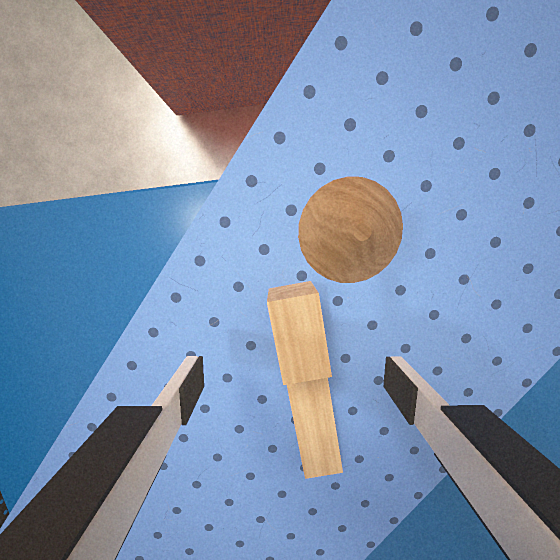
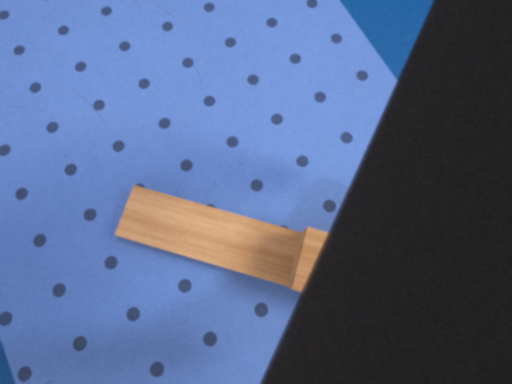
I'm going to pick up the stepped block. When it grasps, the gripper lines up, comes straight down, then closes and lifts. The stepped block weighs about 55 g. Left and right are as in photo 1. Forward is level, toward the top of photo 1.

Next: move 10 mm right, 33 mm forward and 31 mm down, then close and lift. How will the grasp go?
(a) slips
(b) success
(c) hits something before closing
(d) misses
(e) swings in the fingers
b

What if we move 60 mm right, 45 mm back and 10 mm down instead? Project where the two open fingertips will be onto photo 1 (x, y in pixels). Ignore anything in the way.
(307, 426) and (466, 426)
